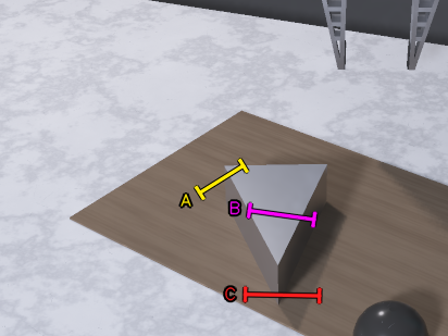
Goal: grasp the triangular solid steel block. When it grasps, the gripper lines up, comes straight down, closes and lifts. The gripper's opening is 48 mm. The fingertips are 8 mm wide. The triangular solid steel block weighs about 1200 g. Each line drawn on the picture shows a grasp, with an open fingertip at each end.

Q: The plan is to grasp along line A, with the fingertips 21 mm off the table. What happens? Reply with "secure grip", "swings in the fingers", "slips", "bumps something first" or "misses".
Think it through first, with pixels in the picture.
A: Open fingertips: (199, 192) and (243, 165)
Way in: clear.
The fingers overlap it by 12 mm from their tips.
They meet a corner or a slope.
That's too steep for friction to hold.
Answer: slips
